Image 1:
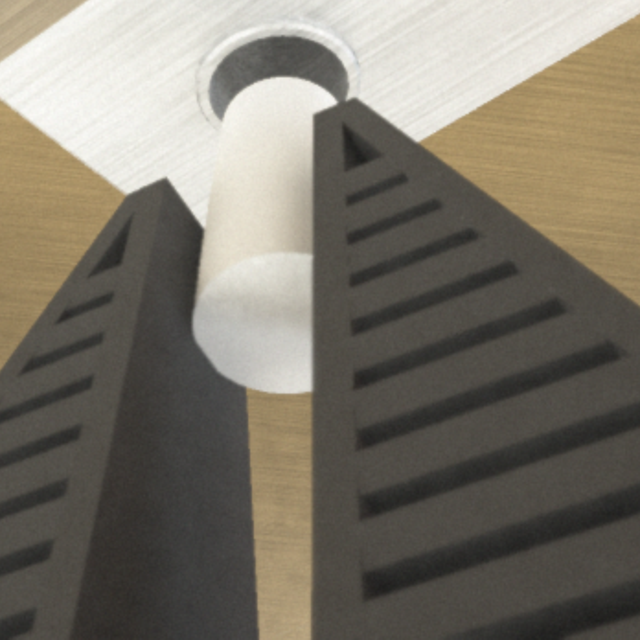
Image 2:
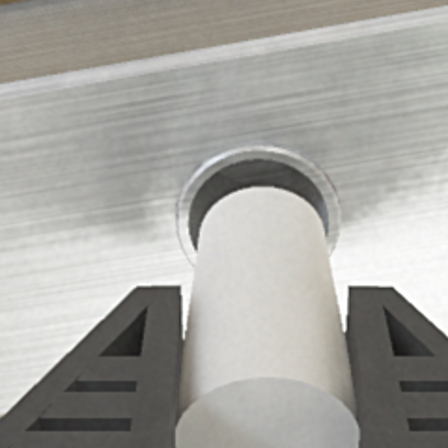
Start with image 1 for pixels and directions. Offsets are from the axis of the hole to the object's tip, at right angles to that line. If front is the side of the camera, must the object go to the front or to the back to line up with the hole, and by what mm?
To the front, 1.0 mm.

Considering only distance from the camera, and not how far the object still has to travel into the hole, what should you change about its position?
Move it closer to the camera

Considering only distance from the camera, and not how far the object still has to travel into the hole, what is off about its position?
It is too far from the camera

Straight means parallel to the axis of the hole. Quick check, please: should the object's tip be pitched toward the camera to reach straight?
Yes

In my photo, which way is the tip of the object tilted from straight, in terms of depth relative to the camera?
Away from the camera

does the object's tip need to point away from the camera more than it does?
no

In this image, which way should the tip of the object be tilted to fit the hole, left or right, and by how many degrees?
Left, 4 degrees

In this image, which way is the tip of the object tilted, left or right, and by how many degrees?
Right, 4 degrees
